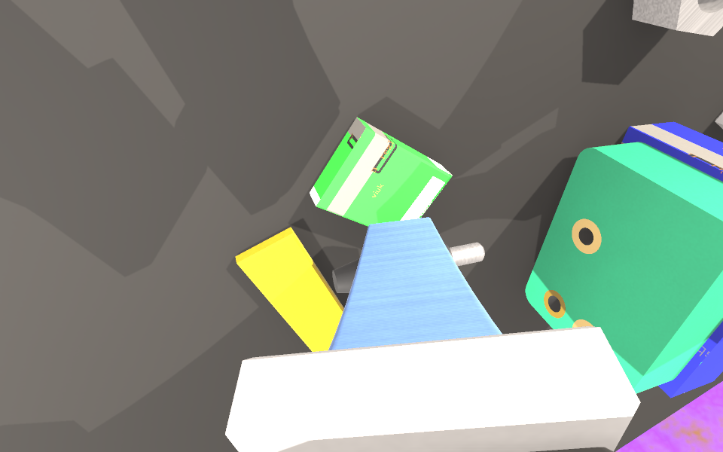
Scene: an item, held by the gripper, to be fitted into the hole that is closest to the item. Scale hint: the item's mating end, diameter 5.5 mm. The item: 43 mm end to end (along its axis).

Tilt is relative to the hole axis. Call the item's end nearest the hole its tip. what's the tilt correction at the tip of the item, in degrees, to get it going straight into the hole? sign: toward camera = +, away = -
-4.8°
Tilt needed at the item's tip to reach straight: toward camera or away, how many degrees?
Away, 4.8°
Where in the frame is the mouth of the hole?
(586, 236)
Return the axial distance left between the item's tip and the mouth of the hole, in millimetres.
42 mm
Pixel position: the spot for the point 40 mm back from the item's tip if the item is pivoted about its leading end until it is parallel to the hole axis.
(347, 277)
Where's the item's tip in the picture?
(481, 251)
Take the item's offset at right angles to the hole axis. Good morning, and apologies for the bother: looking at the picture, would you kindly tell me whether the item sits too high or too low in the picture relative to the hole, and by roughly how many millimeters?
Too high, by 2 mm
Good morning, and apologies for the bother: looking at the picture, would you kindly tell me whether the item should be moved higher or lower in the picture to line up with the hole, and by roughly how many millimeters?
Lower, by 2 mm
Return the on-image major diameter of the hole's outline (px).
18 px
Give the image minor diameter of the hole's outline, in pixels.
14 px
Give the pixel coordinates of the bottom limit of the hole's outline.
(588, 245)
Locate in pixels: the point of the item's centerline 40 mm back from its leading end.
(345, 279)
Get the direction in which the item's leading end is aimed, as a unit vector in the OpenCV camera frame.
[0.96, -0.17, 0.23]
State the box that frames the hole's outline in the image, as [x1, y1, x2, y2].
[578, 227, 593, 245]
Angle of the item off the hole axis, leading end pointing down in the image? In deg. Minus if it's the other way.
-0.3
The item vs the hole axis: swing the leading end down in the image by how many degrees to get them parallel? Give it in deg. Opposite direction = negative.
0.3
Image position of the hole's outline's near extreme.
(593, 235)
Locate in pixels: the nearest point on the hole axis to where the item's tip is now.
(475, 259)
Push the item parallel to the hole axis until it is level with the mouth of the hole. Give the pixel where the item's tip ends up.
(594, 228)
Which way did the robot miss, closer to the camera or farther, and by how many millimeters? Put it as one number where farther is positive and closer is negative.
-4 mm
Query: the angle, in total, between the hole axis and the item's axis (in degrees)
4.8 deg
